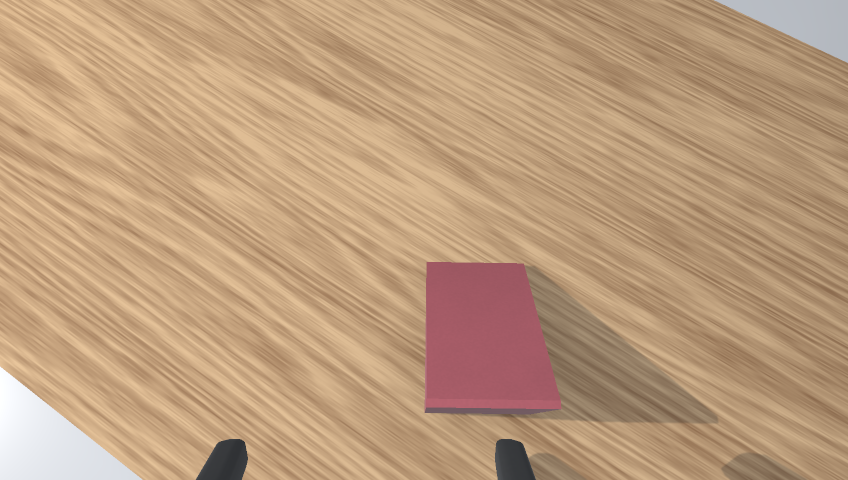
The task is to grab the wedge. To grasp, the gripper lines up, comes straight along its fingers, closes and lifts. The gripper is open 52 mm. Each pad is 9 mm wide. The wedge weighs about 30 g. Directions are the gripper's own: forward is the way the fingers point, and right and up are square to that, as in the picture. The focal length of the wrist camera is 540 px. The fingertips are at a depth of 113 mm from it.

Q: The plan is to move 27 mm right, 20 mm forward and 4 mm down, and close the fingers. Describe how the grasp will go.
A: It's held firmly, and lifts cleanly.
